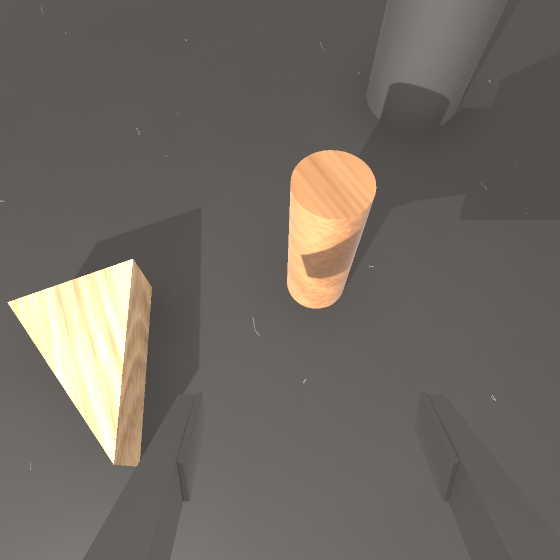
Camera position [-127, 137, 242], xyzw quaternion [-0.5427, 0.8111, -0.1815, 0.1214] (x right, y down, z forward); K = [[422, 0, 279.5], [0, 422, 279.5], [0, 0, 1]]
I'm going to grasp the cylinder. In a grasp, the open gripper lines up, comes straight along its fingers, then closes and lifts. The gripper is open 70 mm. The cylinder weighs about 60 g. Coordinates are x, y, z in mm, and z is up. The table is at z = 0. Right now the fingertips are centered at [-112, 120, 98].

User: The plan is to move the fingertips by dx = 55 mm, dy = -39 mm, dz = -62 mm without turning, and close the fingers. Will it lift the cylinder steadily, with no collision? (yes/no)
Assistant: no

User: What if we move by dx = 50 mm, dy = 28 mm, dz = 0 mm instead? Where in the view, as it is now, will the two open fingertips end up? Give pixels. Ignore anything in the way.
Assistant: [89, 308] and [280, 308]

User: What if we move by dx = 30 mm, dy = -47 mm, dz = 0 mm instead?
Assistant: [297, 284] and [484, 284]

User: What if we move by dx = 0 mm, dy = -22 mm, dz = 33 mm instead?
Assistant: [261, 359] and [523, 359]

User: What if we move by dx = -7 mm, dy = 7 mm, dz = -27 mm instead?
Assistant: [204, 446] and [390, 446]

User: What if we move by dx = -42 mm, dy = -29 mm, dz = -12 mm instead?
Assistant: [335, 504] and [549, 504]

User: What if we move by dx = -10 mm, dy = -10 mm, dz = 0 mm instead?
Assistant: [244, 428] and [460, 428]

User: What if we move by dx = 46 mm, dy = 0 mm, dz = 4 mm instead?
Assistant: [163, 288] and [355, 288]

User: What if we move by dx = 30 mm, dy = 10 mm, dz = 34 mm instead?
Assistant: [116, 305] and [366, 305]
